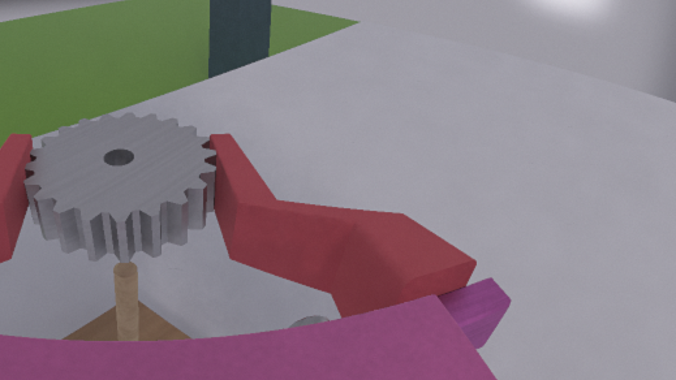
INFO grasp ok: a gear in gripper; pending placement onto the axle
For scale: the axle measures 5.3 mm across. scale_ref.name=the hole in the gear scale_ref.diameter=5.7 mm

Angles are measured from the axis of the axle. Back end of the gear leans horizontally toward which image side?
Left

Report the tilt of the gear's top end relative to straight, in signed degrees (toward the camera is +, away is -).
+2°
